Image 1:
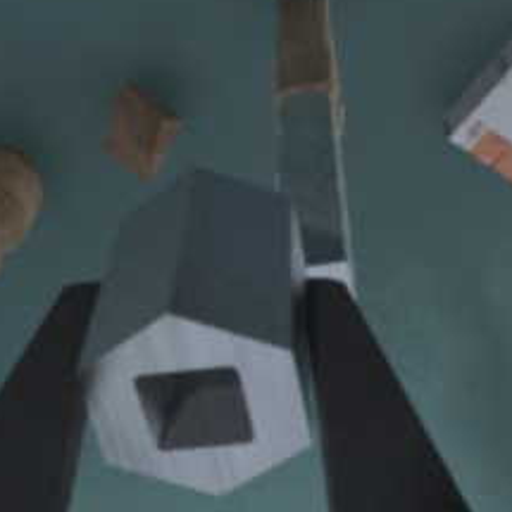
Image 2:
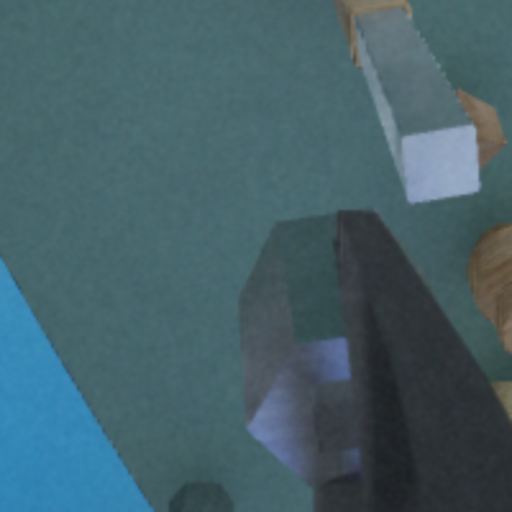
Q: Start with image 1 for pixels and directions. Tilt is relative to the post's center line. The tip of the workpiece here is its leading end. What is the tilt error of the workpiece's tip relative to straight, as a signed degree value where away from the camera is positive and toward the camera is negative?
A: -3°
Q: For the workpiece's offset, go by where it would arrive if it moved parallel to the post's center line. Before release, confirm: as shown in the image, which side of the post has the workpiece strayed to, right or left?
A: Left
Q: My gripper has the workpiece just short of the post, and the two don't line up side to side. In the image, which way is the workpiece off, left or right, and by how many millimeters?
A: Left, 17.1 mm
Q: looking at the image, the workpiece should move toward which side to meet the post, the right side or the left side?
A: the right side
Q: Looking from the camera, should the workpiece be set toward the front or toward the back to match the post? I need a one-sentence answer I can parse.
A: It should be set toward the back.
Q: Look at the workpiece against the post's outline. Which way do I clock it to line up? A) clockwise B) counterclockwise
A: B
